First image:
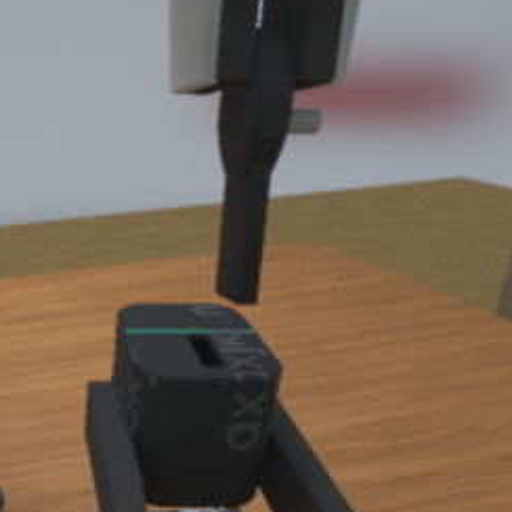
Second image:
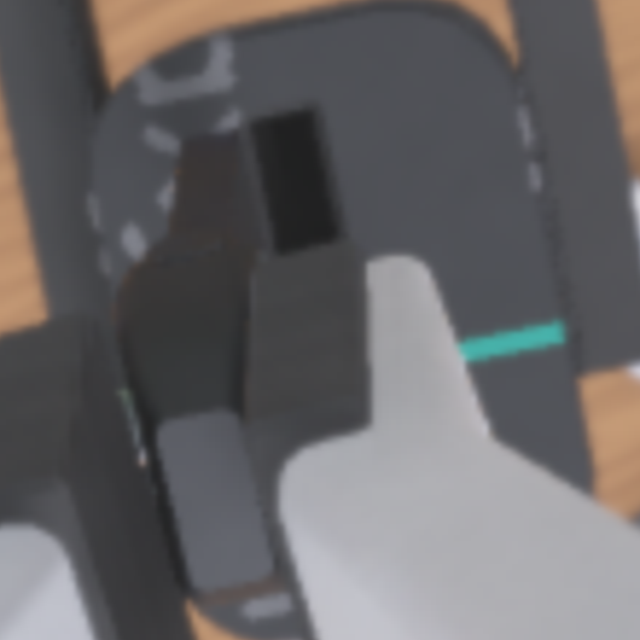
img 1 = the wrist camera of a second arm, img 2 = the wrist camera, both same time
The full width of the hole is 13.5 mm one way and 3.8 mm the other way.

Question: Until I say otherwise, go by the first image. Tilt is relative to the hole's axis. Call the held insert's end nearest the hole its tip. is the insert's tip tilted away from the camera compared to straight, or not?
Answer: no

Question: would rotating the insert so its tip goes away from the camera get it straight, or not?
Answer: yes

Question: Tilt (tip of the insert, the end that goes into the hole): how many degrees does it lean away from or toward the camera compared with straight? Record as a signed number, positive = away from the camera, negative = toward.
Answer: -11°

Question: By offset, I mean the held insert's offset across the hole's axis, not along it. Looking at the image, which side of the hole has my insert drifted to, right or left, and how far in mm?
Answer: Right, 3 mm

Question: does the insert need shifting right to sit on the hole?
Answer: no

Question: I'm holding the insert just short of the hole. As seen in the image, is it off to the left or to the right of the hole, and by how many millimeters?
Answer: To the right, 3 mm

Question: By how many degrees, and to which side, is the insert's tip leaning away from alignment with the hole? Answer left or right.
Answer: 4 degrees, right

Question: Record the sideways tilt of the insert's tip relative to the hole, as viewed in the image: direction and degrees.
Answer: Right, 4°
